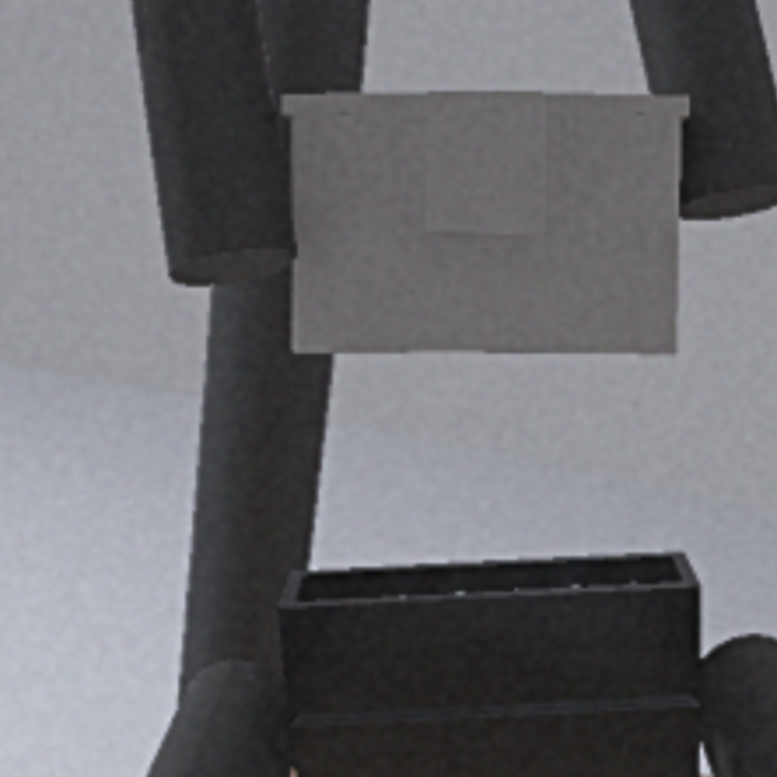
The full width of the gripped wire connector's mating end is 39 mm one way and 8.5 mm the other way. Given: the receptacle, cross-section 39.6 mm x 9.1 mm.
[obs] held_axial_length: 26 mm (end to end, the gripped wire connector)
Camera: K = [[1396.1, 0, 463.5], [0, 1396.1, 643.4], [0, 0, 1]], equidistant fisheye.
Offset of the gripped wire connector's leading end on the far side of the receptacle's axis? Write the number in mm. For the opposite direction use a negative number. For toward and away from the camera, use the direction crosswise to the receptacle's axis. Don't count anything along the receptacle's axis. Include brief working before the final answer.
Leading end at [484, 350], receptacle at [488, 578]
Gap along the axis ≈ 22.8 mm
Pushed straight in, it lands at [495, 560]
Its miss has a component of 16.8 px further from the camera
Scale that way ≈ 2.88 px/mm
Offset = 16.8 / 2.88 = 5.8 mm
So: +5.8
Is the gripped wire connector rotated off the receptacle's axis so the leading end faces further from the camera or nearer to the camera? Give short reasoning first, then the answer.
If it were straight, the gripped wire connector would be seen about 81° from end-on
It's seen about 87° from end-on
Its back end leans 87 - 81 = 6° further from the camera, so its leading end points nearer to the camera
So: Nearer
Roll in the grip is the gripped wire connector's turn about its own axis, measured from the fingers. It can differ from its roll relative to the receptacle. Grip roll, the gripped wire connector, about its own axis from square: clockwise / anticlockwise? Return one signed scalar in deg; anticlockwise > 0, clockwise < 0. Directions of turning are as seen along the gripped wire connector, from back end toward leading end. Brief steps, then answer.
Across its leading end, its midline runs from [296, 351] to [672, 352]
Square in the fingers, that would run from [295, 353] to [664, 350]
So it's rolled about 11° clockwise
So: -11
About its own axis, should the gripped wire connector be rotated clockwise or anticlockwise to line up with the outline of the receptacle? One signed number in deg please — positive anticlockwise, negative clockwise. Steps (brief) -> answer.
Across its leading end, its midline runs from [296, 351] to [672, 352]
Matched to the receptacle, that would run from [296, 351] to [672, 352]
So it's rolled about 0°
So: 0
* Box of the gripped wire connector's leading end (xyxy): [291, 349, 678, 355]
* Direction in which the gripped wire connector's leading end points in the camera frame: [0.00, 0.96, 0.26]
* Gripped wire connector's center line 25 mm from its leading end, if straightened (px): [471, 108]
